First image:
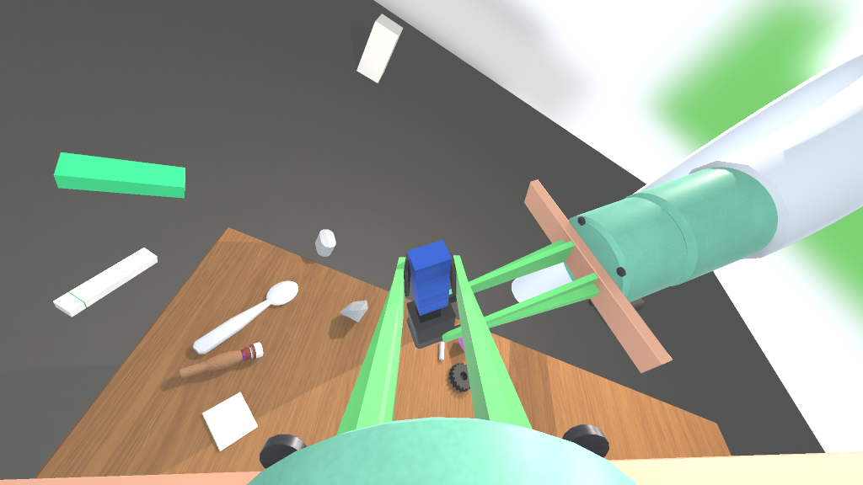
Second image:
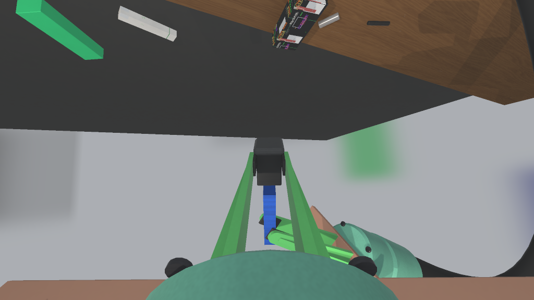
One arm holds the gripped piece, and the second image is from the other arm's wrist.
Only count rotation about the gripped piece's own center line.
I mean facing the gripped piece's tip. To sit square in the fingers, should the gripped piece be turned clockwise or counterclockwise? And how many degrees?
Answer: Counterclockwise, 18.9 degrees

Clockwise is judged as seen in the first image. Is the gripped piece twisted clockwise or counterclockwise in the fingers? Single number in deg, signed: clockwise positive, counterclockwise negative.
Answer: -18.9

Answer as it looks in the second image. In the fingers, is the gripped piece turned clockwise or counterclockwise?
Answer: Clockwise

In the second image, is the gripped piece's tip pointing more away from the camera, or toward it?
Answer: Toward
